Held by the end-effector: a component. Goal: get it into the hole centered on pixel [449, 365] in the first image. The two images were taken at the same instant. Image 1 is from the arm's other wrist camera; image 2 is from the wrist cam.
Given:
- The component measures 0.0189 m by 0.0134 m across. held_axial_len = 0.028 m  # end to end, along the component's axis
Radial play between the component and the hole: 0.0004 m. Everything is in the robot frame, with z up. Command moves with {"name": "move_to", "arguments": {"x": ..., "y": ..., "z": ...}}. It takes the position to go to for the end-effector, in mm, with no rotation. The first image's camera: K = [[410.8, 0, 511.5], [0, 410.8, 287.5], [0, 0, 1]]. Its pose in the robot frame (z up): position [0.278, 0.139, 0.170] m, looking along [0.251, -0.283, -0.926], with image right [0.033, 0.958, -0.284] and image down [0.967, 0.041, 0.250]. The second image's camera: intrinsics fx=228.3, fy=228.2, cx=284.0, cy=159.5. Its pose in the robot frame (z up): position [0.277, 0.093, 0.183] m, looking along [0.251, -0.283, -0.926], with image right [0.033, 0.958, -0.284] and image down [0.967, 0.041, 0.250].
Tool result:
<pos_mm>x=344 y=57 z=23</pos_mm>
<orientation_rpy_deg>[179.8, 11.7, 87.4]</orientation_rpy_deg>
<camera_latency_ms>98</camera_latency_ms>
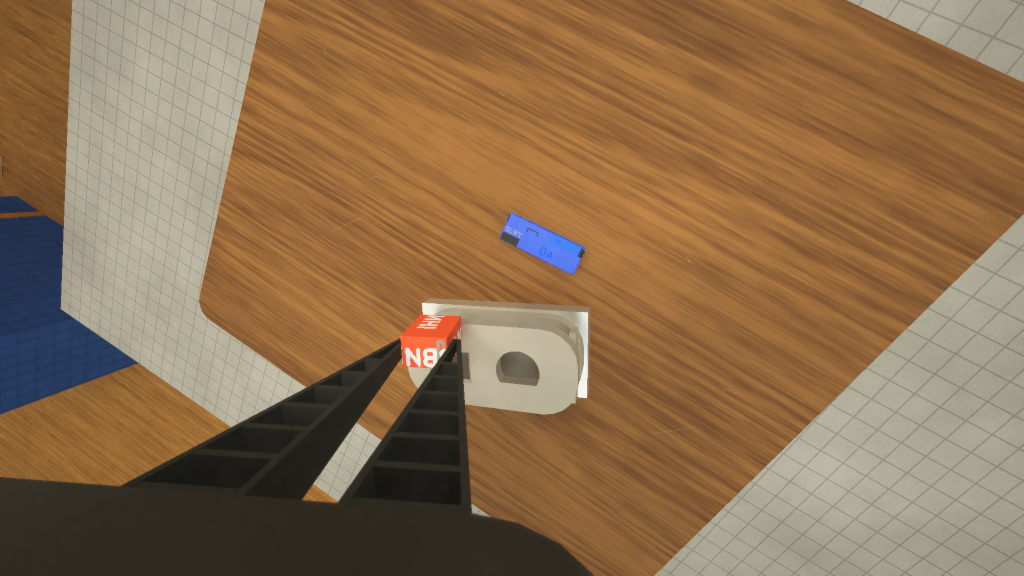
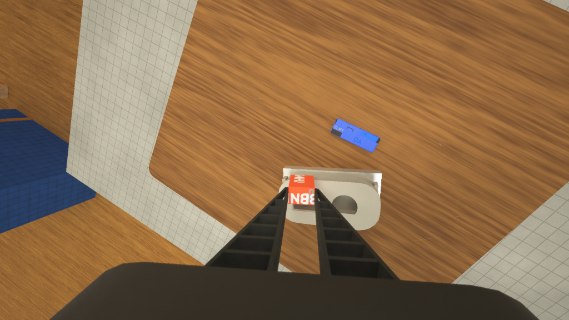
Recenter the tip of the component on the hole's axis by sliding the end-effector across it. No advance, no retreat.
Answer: {"name": "move_to", "arguments": {"x": 364, "y": 58, "z": 23}}
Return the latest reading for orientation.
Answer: [179.8, 11.7, 87.4]
